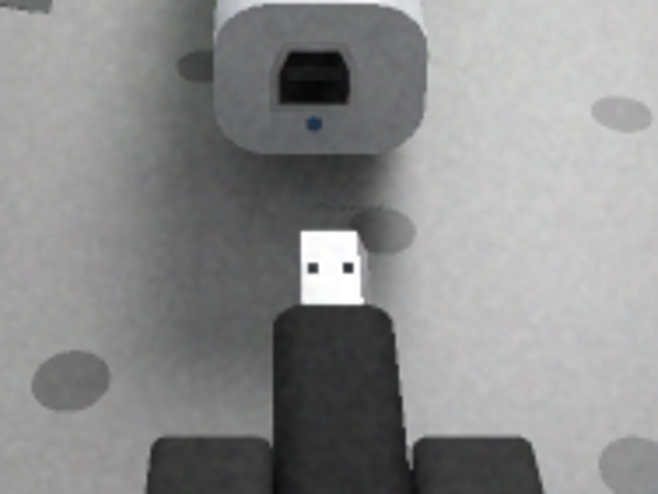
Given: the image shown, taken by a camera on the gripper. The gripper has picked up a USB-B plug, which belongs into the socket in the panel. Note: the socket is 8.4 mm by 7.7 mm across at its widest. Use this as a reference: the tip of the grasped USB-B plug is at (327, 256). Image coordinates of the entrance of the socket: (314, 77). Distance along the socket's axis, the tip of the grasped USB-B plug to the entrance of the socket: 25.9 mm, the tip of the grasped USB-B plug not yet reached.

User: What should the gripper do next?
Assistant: Shift the USB-B plug 0.6 mm left and 4.1 mm towards the camera. Then push it straight in.
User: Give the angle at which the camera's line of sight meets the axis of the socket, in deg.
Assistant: 35.1
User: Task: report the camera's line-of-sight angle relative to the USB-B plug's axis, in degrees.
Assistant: 42.0
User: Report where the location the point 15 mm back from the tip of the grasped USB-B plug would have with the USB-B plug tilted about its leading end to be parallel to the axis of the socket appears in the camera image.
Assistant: (333, 370)
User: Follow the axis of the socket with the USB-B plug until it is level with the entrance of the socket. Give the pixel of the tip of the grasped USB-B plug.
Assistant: (320, 105)
